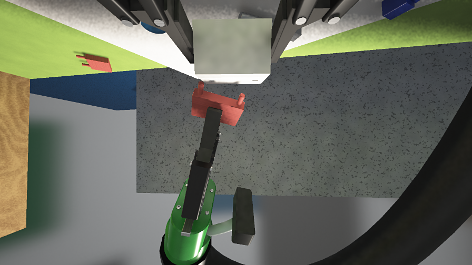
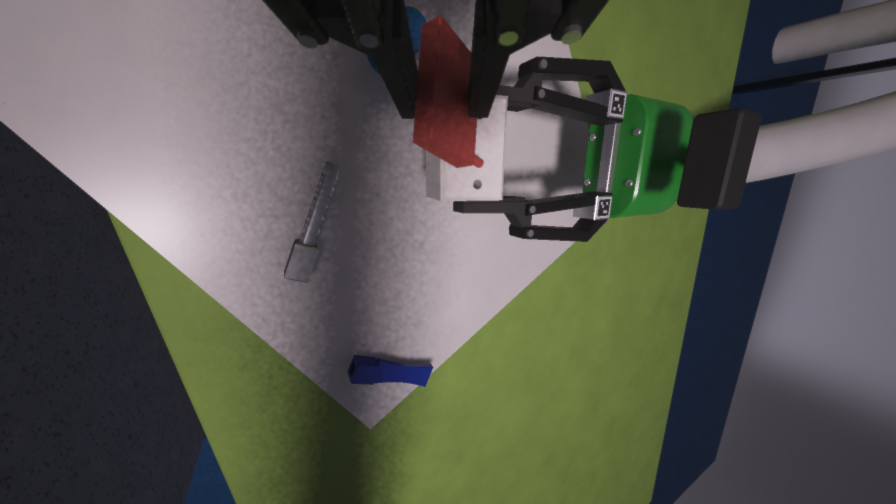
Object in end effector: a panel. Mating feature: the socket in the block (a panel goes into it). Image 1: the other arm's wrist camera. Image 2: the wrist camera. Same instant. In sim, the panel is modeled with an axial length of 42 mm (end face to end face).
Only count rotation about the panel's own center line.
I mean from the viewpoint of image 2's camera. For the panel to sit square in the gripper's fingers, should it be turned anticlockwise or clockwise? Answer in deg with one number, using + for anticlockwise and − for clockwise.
5
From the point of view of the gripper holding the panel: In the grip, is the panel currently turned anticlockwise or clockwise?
clockwise
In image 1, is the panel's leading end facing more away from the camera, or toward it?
toward
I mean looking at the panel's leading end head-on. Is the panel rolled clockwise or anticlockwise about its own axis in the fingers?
anticlockwise
